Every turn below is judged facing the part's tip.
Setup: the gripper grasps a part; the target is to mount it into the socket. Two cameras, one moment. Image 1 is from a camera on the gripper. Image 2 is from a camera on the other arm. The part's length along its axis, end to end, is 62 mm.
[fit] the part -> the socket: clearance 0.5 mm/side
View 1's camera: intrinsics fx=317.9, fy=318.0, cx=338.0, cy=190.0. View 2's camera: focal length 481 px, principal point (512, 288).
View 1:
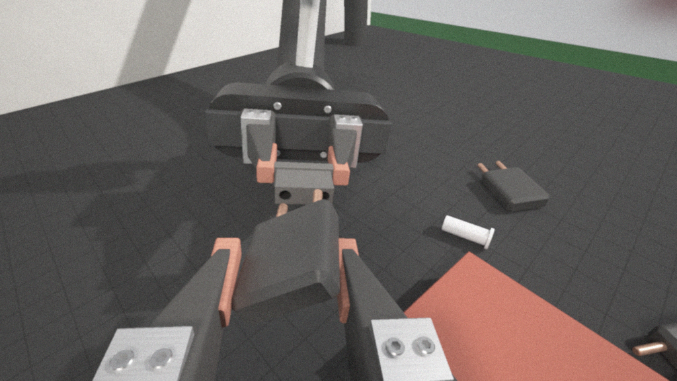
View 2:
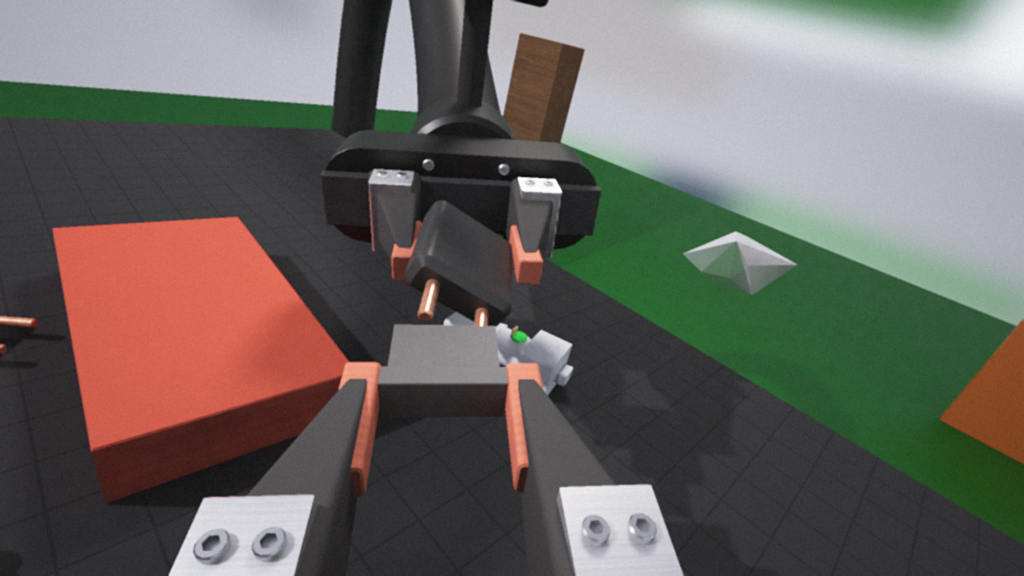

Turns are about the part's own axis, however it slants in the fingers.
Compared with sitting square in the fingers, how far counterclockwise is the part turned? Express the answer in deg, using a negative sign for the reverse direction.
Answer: -31
